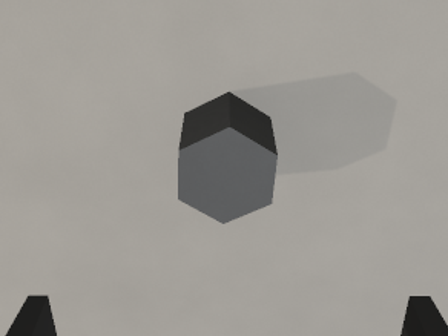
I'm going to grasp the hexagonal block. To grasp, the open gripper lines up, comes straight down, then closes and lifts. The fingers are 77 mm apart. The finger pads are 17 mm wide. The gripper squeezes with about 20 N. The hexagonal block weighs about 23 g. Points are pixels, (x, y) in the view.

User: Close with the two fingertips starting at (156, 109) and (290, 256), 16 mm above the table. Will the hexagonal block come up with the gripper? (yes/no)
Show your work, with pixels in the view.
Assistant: Way in: clear.
The fingers overlap it by 14 mm from their tips.
Width at the pads: 31 mm
Once gripped, the pads press on it head-on.
Weight: about 23 g
Center of mass: (226, 156), 7 mm horizontally from the middle of where it's gripped
The pads can hold that.
Answer: yes
